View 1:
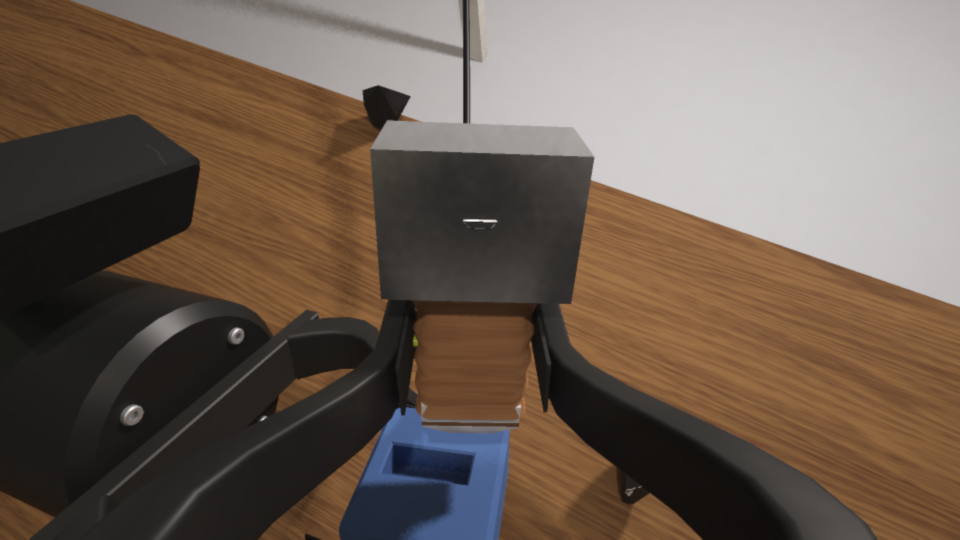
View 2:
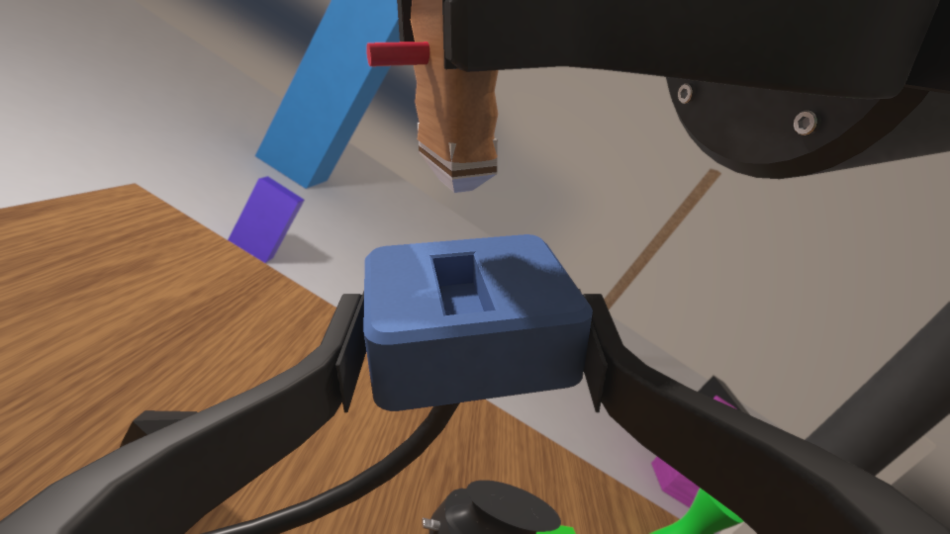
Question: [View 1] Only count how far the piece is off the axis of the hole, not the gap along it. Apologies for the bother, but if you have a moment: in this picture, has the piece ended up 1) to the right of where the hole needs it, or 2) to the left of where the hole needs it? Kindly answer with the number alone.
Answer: 1

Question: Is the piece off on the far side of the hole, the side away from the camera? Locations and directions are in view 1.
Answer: No

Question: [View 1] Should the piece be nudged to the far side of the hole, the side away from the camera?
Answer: Yes

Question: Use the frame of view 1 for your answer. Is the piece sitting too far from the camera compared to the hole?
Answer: No

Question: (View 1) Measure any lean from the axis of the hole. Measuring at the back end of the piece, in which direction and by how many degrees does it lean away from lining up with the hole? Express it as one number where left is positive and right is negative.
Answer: -3°

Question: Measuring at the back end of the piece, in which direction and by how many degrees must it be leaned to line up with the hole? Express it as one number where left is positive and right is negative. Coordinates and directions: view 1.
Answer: +3°

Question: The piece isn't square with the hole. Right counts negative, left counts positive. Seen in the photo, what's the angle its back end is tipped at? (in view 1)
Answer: -3°

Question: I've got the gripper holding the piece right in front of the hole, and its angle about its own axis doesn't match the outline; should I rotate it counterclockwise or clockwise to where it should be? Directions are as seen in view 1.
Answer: Rotate it 11° clockwise.

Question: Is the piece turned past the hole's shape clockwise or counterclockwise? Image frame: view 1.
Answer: counterclockwise
